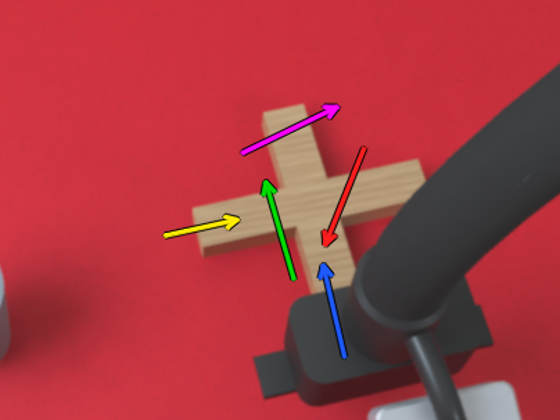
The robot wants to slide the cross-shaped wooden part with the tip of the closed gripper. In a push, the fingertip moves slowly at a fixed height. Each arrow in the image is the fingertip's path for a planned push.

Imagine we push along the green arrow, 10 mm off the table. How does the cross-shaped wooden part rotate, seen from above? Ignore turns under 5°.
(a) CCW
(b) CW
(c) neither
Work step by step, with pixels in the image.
The push goes from (293, 278) to (265, 182).
In the image, it goes mostly up.
The center of mass is at (310, 208).
The push's line passes left of the center of mass.
Pushing up, left of the center of mass, turns it clockwise.
Answer: b
